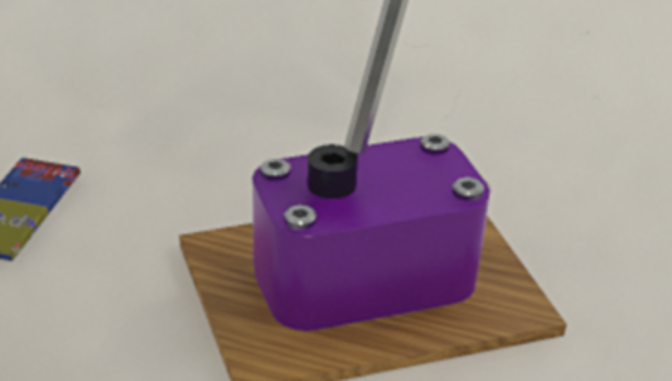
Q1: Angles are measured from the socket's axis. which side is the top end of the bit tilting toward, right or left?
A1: right
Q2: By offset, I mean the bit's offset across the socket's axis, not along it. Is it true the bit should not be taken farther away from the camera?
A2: Yes
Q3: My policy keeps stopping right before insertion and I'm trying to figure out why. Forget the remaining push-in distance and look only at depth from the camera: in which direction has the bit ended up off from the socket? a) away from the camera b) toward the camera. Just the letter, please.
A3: a
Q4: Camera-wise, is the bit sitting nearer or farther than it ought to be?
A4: farther
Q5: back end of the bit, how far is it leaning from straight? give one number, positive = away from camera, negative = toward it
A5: +15°
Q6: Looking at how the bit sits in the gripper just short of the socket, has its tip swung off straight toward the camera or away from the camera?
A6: Its tip has swung 15° toward the camera.
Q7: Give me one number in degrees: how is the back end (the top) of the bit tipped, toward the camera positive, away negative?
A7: -15°
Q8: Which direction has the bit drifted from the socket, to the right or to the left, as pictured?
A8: It has drifted to the right.
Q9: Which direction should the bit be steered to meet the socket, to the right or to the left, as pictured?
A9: It should be steered to the left.
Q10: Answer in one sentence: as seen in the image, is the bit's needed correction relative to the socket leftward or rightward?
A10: Its needed correction is leftward.
